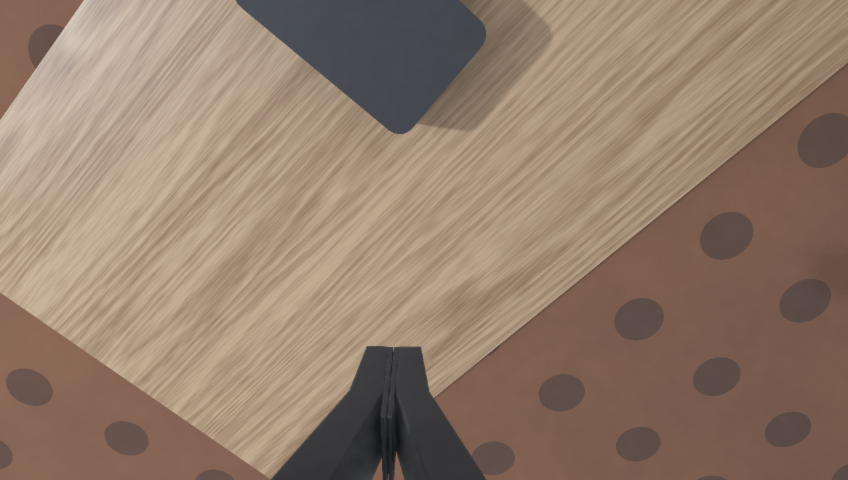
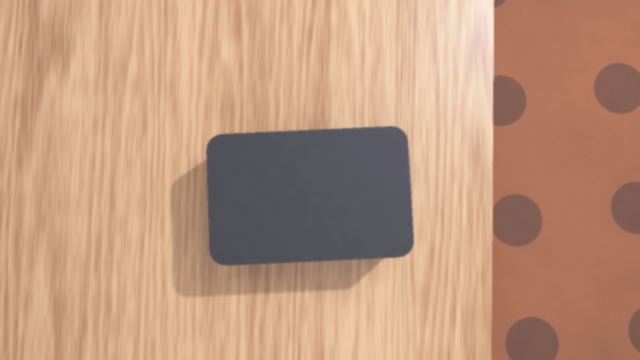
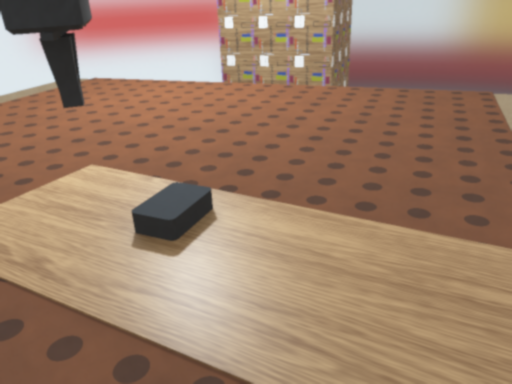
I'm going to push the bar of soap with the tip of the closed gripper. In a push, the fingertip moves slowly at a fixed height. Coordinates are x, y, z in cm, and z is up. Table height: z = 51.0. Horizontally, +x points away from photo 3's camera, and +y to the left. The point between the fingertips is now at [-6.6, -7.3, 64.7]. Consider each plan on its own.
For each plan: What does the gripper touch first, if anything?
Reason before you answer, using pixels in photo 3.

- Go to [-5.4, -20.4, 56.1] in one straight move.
Path of the gripper's tip: [74, 105] to [228, 184]
Height above the table: 13.7 cm to 5.1 cm
Nothing is in the way.
Answer: Nothing

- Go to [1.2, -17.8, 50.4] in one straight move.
Path of the gripper's tip: [74, 105] to [213, 206]
Height above the table: 13.7 cm to -0.6 cm
After 15.4 cm, a finger hits the bar of soap at [182, 190].
Answer: The bar of soap
